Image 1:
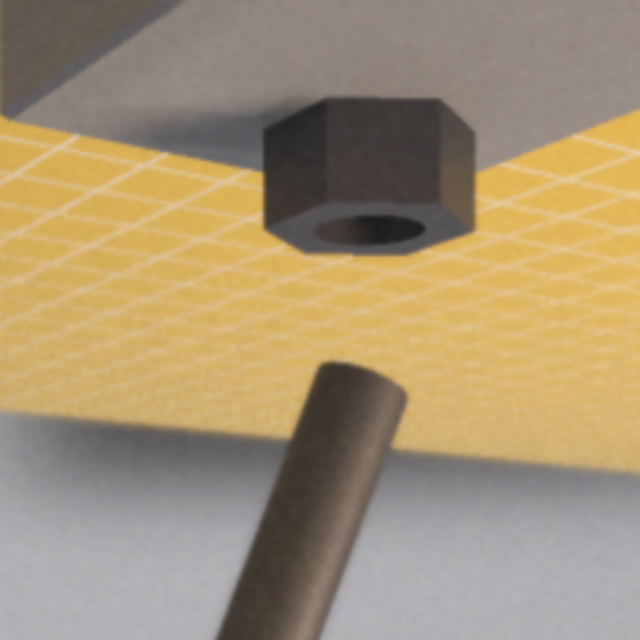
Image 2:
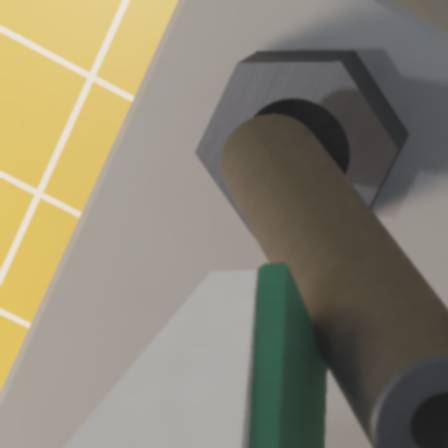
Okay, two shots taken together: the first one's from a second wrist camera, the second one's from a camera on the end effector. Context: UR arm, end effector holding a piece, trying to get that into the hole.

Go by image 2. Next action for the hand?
Swing the piece's rear end 21 deg left and 7 deg toward the top of the picture, pivoting on its tip. Move the piece 0.001 m toward the bottom of the picture. Then slide it straight in.
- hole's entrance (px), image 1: [369, 230]
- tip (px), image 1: [362, 384]
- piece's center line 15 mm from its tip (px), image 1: [304, 541]
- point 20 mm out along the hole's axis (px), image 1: [369, 462]
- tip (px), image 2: [272, 163]
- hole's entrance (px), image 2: [296, 151]
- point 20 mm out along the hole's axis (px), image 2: [251, 195]
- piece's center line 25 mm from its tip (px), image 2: [339, 265]
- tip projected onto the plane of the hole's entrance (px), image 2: [299, 137]
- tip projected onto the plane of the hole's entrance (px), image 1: [362, 235]
